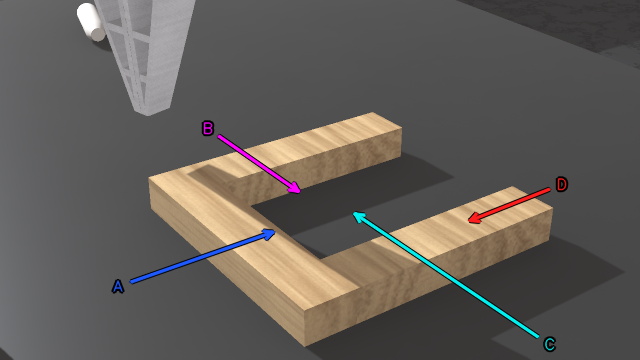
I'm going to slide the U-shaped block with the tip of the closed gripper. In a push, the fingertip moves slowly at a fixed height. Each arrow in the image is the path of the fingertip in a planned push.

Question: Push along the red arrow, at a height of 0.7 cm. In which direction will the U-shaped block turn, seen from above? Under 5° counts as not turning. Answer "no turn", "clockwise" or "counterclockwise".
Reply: clockwise
